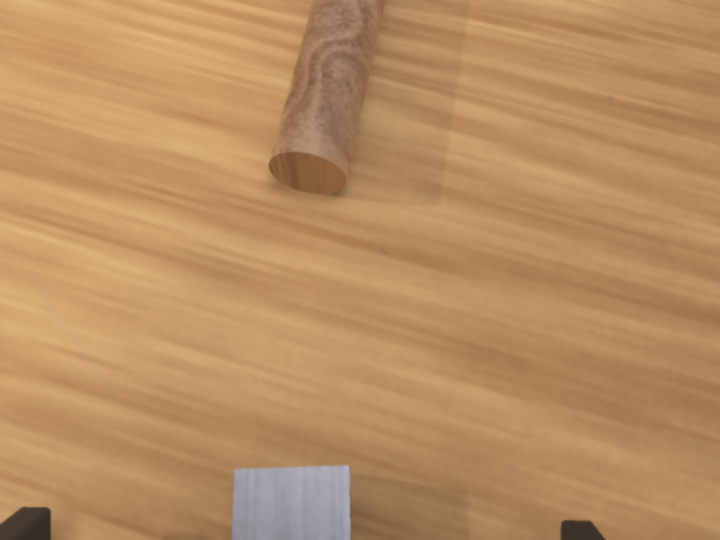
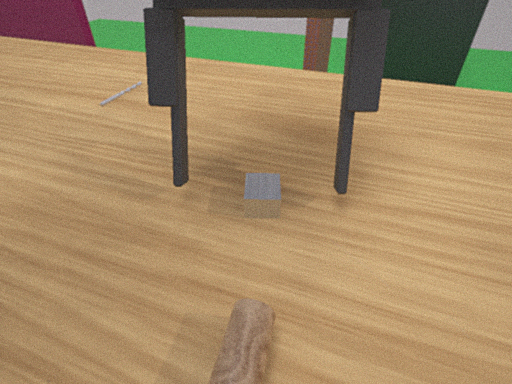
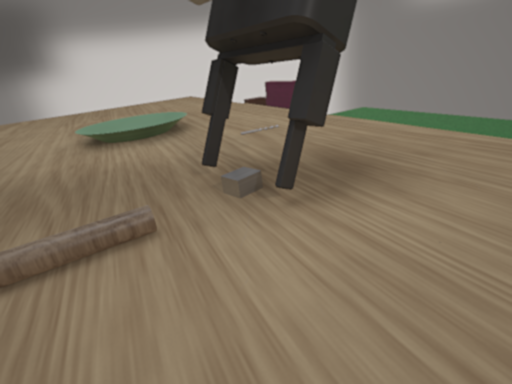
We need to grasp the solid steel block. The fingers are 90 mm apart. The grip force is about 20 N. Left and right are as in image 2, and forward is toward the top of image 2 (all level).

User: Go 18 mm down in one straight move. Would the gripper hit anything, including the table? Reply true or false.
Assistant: true
